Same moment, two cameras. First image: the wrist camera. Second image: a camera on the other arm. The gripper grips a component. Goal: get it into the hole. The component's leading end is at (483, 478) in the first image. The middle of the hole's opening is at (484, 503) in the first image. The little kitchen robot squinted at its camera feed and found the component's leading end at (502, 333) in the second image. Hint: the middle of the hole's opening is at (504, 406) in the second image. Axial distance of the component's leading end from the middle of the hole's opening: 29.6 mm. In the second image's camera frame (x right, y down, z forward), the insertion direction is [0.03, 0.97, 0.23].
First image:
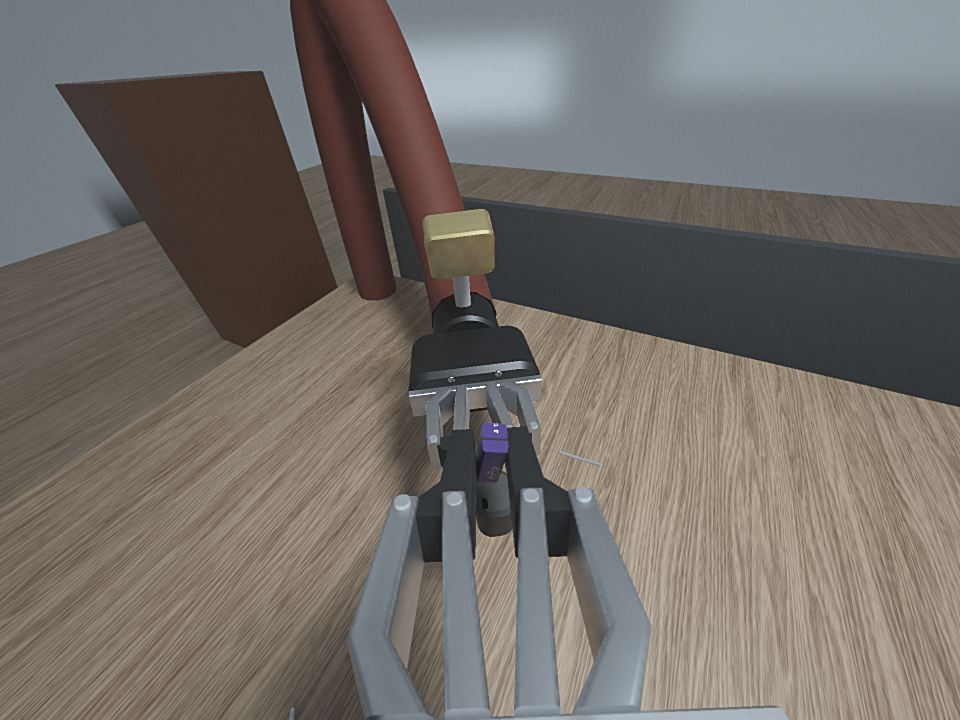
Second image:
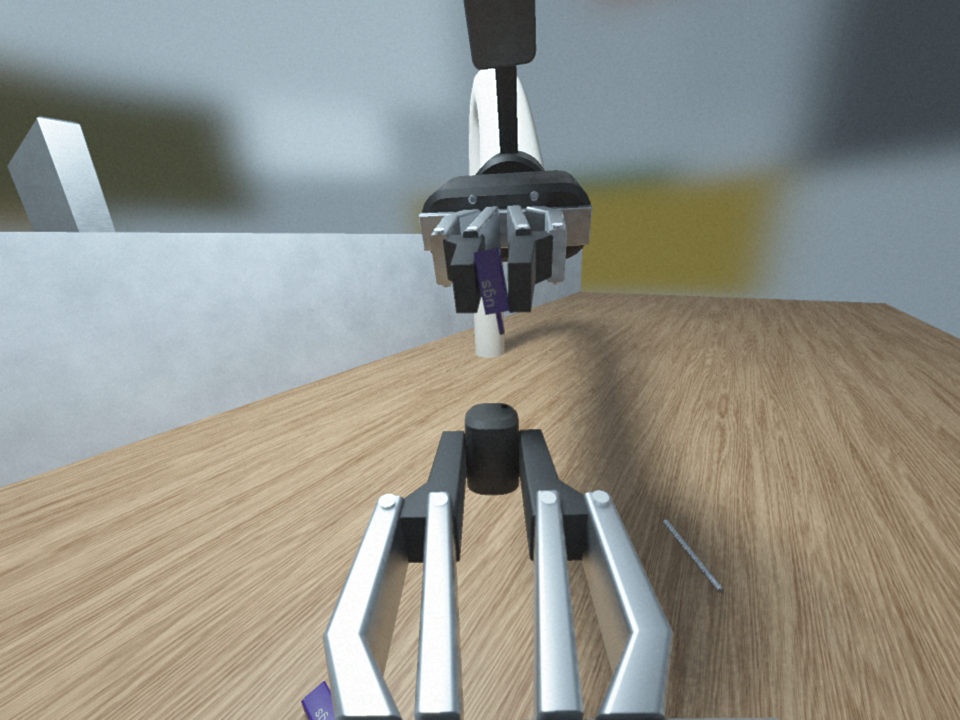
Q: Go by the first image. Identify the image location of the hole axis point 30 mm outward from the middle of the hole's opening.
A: (482, 475)

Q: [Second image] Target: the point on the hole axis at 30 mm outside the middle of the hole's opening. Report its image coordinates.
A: (503, 333)

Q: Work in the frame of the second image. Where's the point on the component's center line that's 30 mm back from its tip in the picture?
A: (487, 255)

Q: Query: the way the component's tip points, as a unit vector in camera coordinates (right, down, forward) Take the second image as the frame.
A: [0.19, 0.96, 0.22]

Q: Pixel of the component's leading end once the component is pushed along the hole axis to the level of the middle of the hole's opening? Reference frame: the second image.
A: (503, 405)

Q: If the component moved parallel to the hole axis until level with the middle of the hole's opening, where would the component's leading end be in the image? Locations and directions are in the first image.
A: (486, 505)

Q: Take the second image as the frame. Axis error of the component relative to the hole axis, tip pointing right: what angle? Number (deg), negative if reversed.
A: 10

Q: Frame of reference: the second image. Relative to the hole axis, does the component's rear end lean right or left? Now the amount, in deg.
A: Left, 10°

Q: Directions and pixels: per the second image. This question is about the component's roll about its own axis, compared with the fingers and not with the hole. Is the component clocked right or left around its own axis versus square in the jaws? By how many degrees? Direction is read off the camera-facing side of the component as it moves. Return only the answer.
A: 0°

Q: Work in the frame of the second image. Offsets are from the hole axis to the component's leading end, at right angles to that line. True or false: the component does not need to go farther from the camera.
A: True

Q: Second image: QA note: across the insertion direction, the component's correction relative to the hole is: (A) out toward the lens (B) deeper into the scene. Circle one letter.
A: A

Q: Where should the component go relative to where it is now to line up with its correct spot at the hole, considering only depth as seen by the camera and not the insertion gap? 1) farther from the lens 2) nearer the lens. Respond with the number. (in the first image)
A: 1

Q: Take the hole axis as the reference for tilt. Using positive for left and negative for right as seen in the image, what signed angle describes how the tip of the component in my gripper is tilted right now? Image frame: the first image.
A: 10°

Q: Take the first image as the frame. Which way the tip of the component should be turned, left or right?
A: It should be turned to the right.
